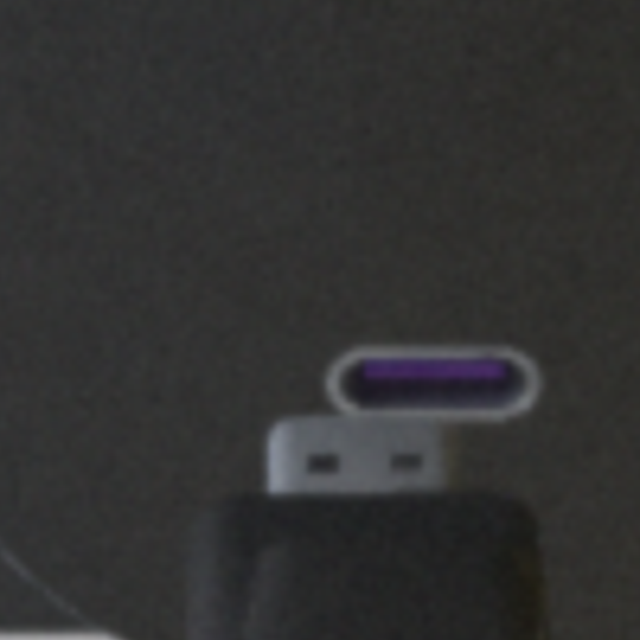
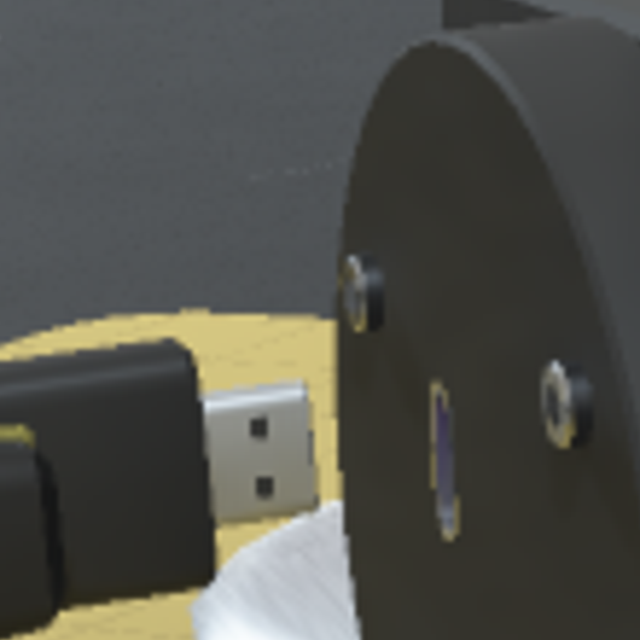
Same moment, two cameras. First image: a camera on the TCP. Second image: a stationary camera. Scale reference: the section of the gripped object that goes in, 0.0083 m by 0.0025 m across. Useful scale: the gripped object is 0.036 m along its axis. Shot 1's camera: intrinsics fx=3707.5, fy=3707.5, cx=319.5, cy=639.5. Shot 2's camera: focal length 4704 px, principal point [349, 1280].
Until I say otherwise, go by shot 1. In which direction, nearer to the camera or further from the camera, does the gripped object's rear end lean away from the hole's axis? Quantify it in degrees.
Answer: 3° further
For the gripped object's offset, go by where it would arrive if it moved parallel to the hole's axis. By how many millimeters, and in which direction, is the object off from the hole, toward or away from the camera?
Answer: 5 mm toward the camera
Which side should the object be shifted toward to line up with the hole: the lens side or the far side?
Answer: the far side
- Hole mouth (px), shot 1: [433, 383]
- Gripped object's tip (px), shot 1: [363, 433]
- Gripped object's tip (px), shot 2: [310, 446]
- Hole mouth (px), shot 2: [443, 462]
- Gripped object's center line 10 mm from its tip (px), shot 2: [150, 469]
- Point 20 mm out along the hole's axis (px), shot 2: [135, 504]
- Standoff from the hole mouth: 10 mm
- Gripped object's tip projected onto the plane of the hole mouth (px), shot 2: [465, 425]
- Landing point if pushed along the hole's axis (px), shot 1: [363, 297]
